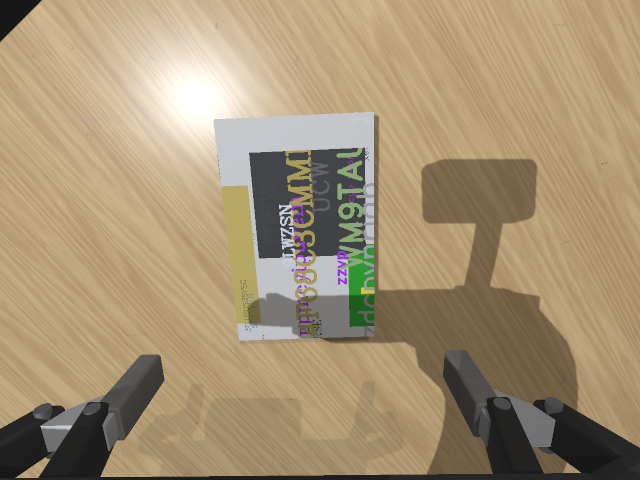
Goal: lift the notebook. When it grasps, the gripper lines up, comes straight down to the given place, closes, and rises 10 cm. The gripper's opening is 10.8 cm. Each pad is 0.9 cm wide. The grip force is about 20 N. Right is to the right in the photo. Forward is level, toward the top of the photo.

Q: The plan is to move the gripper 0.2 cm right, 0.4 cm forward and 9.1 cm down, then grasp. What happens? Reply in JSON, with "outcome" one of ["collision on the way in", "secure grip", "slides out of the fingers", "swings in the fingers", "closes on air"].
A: {"outcome": "closes on air"}

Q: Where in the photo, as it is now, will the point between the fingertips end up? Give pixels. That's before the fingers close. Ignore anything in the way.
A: (314, 272)

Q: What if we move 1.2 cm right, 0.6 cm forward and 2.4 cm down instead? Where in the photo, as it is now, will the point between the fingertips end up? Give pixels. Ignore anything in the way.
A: (331, 322)

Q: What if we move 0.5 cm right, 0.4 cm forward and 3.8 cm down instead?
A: (318, 311)
